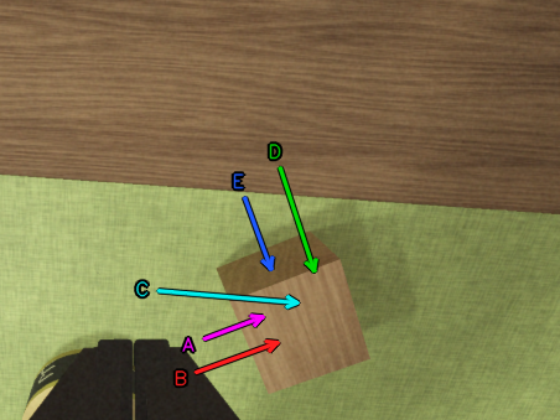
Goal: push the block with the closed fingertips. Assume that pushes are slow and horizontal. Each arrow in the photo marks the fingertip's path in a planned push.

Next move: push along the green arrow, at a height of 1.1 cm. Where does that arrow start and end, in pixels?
From (280, 168) to (314, 270)

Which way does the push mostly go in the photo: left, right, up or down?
down

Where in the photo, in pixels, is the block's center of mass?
(289, 311)

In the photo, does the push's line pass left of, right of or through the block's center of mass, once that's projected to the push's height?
Right of it

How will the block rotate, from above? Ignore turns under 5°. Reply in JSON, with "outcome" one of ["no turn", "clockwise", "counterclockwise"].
{"outcome": "clockwise"}
